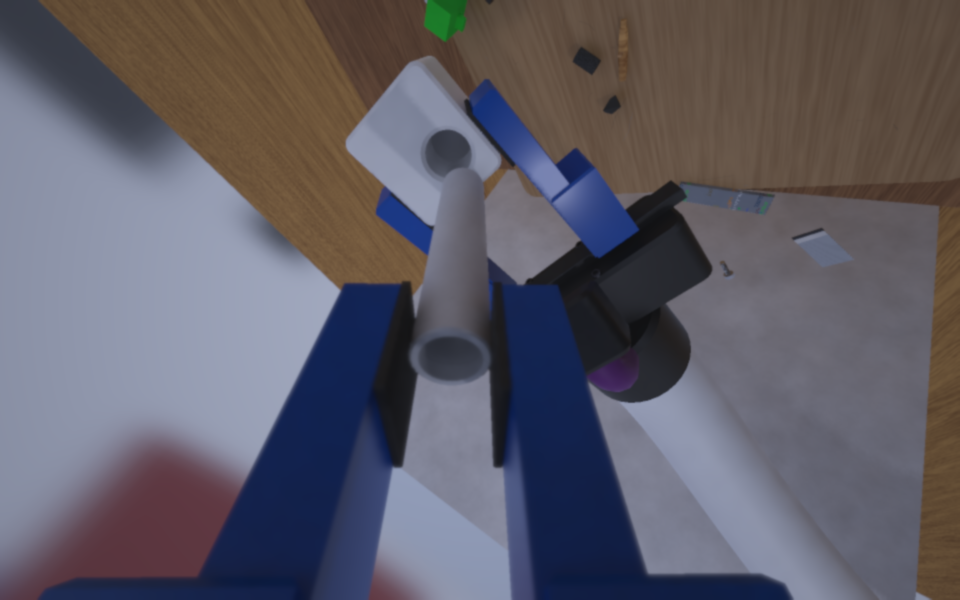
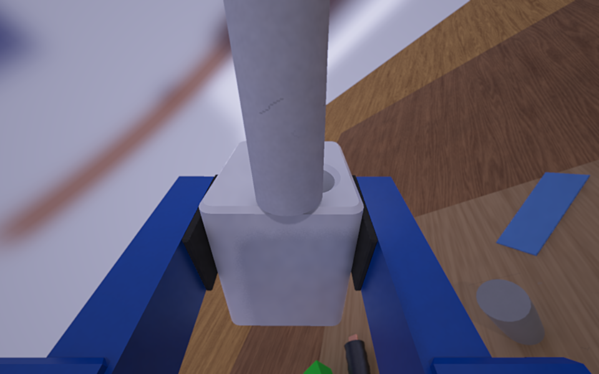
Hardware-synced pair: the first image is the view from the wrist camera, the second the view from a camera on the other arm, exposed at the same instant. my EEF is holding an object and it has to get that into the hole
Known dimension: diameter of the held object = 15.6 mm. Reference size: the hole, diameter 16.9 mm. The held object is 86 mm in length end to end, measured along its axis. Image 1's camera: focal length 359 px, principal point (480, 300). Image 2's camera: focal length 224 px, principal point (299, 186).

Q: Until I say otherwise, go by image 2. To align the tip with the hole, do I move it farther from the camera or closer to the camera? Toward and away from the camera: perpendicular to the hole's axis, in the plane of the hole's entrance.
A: farther
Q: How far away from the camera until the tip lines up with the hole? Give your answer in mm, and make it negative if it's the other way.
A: 11.8
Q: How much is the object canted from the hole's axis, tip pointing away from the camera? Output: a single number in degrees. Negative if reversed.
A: 1.1
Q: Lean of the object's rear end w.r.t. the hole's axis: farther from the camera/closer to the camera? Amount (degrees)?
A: closer, 1.1°
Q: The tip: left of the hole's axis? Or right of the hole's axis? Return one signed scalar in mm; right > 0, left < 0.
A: -4.1
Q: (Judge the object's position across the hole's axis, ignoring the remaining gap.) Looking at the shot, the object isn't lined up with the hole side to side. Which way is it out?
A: Left
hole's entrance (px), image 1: (448, 155)
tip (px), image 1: (463, 188)
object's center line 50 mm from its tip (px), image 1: (458, 258)
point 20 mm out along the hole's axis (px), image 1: (445, 172)
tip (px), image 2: (289, 194)
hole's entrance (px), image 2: (305, 175)
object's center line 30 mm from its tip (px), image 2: (279, 42)
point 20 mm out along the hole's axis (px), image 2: (306, 100)
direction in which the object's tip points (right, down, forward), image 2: [0.03, 0.84, 0.55]
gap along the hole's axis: 1.4 mm
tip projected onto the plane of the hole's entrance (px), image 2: (289, 199)
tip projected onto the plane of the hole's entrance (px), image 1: (463, 187)
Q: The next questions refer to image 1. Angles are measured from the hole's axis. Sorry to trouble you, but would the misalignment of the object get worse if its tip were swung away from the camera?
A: No
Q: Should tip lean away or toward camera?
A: away
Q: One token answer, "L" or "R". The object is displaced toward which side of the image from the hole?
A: R
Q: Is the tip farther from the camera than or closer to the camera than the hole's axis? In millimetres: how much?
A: farther, 10.5 mm
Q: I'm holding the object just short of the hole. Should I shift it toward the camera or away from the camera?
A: I should shift it toward the camera.
